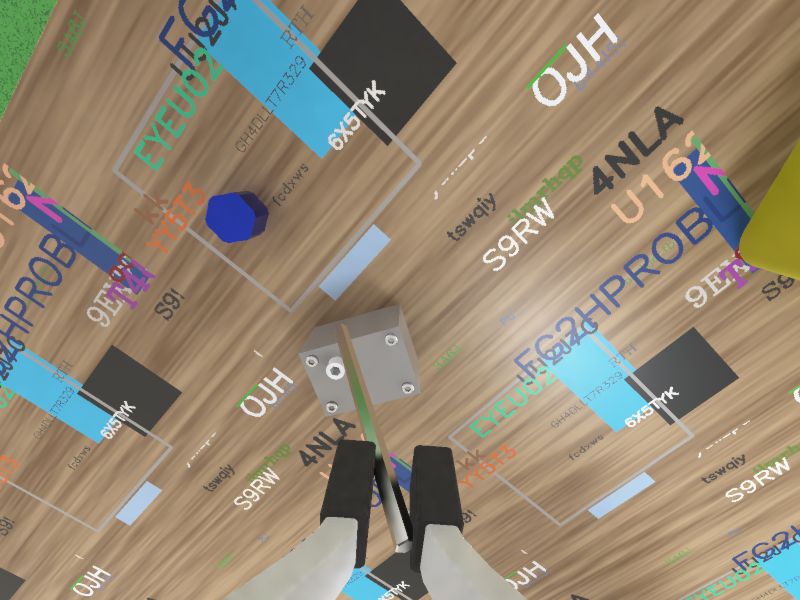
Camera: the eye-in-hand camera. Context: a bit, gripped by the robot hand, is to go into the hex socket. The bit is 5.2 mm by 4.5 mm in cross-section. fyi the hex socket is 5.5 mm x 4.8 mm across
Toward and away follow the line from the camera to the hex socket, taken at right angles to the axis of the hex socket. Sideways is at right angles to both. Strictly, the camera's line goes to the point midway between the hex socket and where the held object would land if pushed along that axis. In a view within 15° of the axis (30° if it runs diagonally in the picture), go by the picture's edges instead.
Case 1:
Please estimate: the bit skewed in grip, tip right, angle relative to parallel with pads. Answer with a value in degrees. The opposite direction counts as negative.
-19

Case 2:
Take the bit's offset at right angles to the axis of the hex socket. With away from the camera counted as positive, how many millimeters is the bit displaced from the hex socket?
-34 mm

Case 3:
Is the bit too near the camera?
Yes

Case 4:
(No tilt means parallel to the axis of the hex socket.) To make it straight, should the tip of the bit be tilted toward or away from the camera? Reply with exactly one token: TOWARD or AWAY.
AWAY

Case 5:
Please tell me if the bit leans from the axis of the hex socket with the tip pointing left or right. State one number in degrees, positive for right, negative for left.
-22

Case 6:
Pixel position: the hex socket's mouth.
(335, 371)

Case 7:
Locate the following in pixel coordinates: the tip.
(340, 328)

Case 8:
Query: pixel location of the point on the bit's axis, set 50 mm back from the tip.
(369, 425)

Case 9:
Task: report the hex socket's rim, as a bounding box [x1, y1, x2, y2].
[330, 366, 340, 375]

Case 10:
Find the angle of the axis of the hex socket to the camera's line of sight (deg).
32 deg

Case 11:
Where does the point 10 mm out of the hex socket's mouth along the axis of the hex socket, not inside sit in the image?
(331, 382)

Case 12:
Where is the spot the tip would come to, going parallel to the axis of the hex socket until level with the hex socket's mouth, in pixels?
(349, 307)

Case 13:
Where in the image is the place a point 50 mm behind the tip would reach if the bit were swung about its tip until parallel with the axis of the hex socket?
(307, 403)

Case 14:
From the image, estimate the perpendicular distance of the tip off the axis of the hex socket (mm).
35 mm
